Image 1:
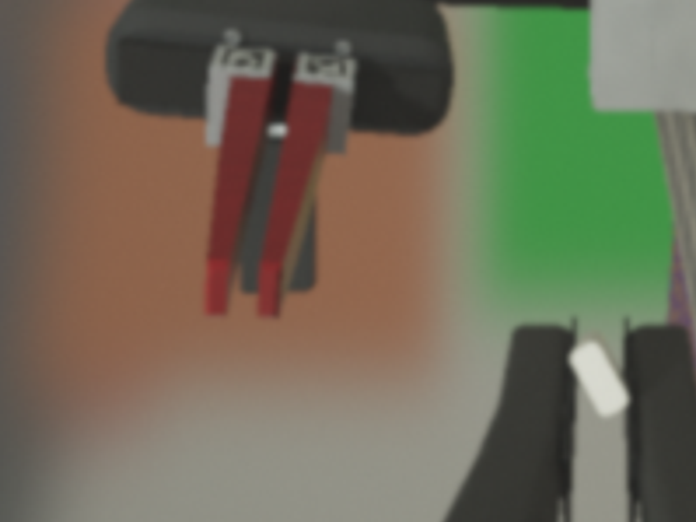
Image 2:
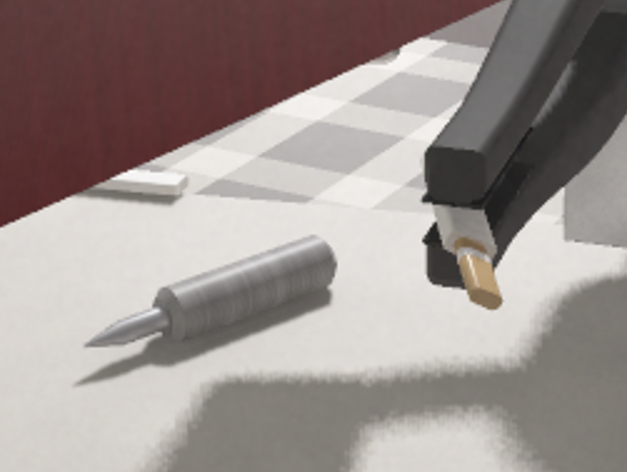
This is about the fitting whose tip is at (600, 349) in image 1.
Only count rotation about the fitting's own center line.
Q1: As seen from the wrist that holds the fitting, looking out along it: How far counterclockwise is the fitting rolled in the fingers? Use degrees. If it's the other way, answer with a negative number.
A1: +30
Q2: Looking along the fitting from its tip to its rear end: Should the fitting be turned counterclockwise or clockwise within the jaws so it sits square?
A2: counterclockwise
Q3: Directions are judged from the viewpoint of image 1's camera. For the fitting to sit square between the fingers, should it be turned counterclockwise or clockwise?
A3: clockwise
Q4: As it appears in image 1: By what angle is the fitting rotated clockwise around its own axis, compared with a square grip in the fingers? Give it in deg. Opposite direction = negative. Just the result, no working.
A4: -30
